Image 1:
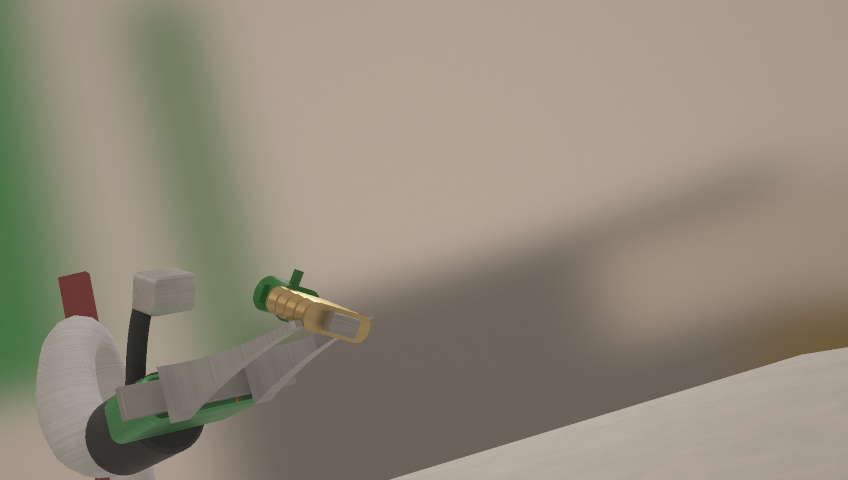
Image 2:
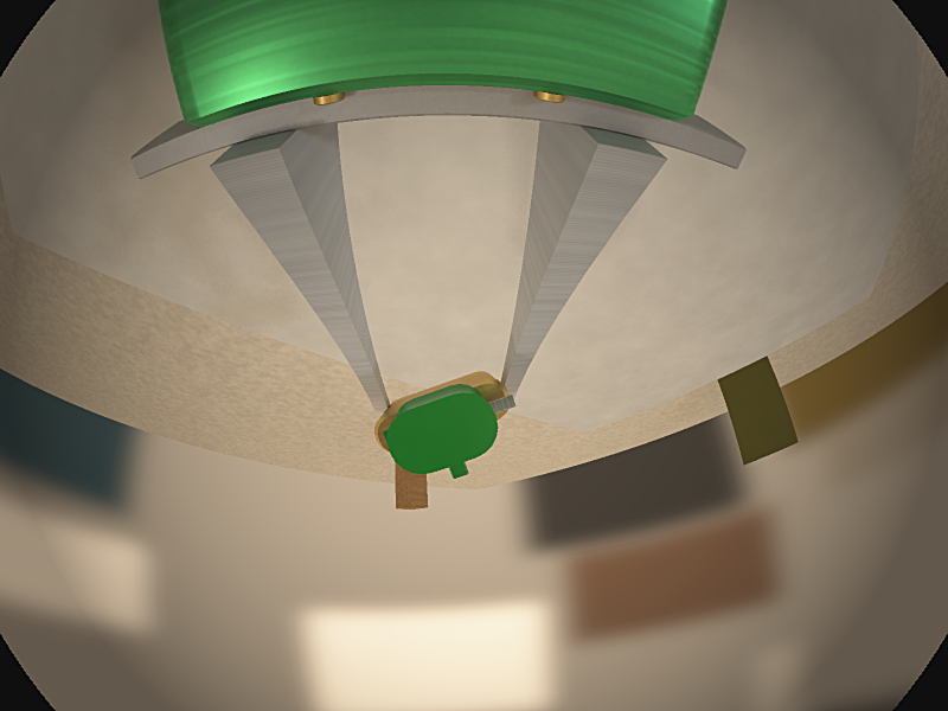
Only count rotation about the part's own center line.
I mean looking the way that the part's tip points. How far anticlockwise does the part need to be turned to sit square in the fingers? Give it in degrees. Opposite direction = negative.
-17
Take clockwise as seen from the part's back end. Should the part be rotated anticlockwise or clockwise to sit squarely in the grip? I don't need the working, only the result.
clockwise
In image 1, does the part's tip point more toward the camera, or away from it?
toward
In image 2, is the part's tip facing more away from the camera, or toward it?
away
